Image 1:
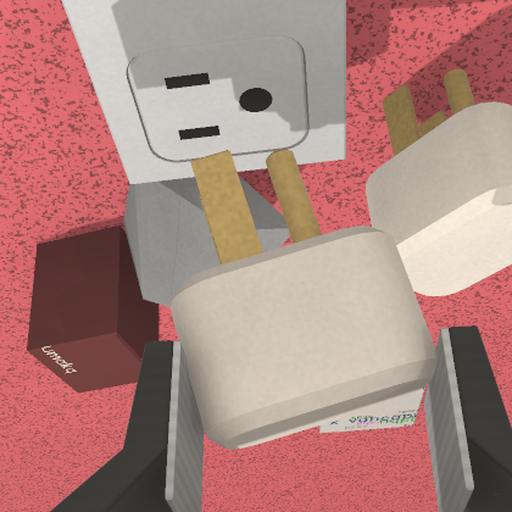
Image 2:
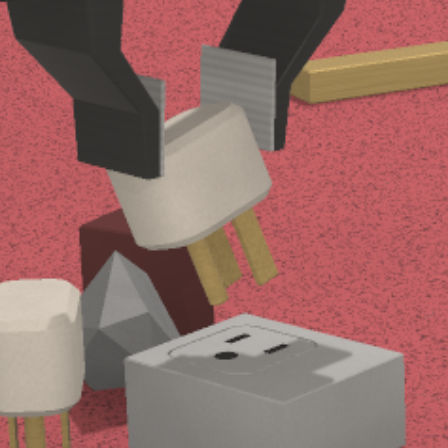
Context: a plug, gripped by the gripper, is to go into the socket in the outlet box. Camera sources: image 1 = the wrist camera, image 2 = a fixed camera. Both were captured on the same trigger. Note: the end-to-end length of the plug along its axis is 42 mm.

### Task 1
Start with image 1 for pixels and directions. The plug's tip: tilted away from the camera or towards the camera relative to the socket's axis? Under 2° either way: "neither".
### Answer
towards

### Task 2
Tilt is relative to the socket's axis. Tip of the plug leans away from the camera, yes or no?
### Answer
No

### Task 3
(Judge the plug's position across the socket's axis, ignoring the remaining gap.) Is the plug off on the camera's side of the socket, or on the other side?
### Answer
the camera's side

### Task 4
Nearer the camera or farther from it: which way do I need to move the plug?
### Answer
Farther from it.

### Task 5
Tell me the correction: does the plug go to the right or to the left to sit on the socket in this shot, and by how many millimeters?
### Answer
To the left, 2.9 millimeters

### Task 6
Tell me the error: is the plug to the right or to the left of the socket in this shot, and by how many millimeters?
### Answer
To the right, 2.9 millimeters

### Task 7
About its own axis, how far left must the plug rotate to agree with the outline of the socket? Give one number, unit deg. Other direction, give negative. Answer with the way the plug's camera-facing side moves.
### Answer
1.0

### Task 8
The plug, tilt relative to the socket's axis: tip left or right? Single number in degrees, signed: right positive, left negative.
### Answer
-12.9

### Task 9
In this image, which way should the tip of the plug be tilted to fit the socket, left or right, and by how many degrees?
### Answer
Right, 12.9 degrees

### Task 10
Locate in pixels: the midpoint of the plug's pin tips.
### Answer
x=244, y=165

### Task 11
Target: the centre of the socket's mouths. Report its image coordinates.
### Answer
x=222, y=104

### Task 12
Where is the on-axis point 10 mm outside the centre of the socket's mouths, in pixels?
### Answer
x=225, y=147

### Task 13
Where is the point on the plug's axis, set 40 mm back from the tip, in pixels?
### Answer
x=321, y=399

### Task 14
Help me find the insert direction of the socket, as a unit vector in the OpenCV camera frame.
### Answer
[-0.06, -0.85, 0.52]

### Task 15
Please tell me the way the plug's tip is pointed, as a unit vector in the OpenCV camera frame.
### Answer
[-0.29, -0.91, 0.29]

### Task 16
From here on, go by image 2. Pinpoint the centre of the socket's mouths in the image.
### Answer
x=242, y=349

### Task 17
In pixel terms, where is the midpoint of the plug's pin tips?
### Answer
x=236, y=291

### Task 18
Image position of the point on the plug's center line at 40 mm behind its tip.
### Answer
x=175, y=139

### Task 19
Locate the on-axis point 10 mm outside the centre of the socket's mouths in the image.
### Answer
x=240, y=309

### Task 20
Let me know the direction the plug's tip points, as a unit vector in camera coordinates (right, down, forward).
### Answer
[0.37, 0.90, 0.23]

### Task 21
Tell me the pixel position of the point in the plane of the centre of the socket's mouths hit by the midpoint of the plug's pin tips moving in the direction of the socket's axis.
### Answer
x=239, y=353

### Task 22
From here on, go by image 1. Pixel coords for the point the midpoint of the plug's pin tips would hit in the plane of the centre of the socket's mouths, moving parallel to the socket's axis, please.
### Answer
x=238, y=95
